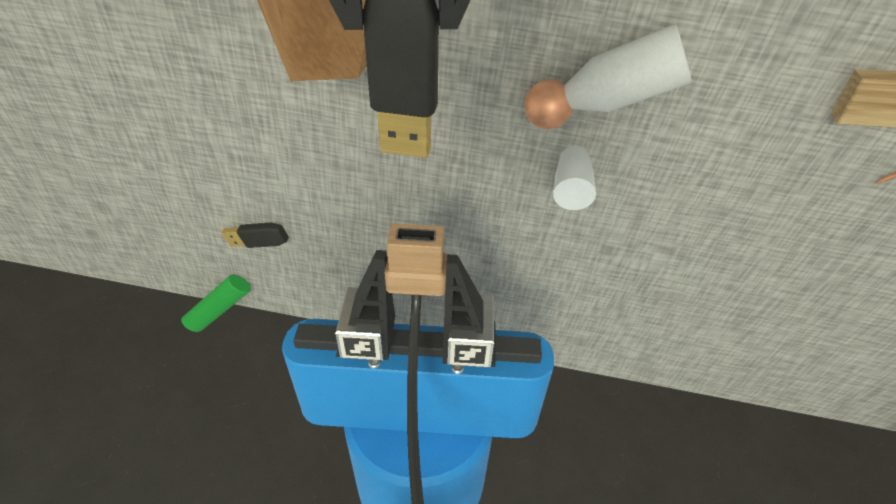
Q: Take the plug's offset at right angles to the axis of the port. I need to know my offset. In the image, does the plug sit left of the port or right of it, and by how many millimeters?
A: Left of it, 2 mm

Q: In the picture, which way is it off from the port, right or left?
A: left

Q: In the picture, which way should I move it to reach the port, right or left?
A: right

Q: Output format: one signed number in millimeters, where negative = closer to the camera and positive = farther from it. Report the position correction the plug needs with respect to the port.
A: 20

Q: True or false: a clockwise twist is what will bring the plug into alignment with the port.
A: False
